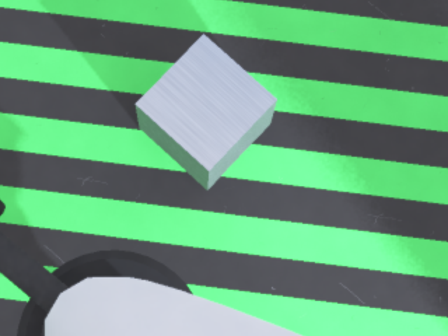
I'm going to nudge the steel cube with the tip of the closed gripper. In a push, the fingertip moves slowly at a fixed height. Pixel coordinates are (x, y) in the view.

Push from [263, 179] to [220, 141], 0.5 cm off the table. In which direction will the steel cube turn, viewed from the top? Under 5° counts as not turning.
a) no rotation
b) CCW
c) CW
a
